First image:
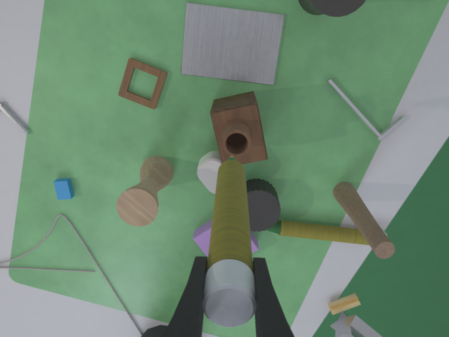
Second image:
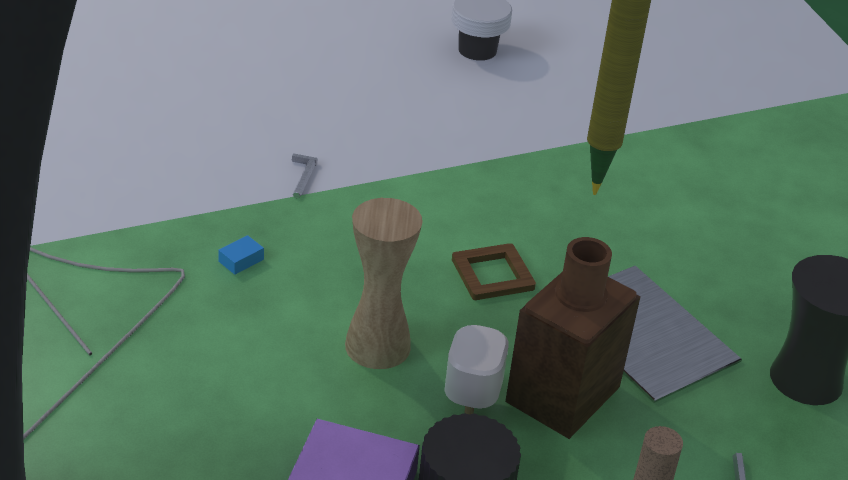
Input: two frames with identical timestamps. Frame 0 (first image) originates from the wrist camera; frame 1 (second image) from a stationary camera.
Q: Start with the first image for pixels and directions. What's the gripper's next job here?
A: Move the gripped marker 3.7 mm to the right. Then guide it straight in.
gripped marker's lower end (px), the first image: (231, 156)
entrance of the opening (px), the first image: (236, 143)
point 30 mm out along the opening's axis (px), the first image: (237, 155)
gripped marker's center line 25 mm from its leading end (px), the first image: (231, 169)
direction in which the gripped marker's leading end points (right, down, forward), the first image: [0.02, -0.34, 0.94]
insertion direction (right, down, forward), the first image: [0.02, -0.34, 0.94]
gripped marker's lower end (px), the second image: (594, 194)
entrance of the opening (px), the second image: (589, 251)
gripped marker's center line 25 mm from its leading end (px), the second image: (602, 151)
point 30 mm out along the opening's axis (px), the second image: (598, 203)
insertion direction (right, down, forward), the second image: [-0.07, 0.77, 0.63]
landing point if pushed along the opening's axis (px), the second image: (584, 247)
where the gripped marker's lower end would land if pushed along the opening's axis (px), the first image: (231, 143)

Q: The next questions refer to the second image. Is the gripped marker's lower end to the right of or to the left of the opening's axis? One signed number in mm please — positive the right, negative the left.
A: -2.8

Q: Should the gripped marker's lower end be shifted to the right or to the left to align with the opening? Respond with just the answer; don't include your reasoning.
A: right

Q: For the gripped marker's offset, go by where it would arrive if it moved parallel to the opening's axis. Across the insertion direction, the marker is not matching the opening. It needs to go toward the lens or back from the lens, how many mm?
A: Toward the lens, 2.5 mm.

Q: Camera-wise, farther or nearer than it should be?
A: Farther

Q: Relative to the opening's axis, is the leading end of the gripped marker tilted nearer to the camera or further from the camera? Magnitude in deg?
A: 0 degrees
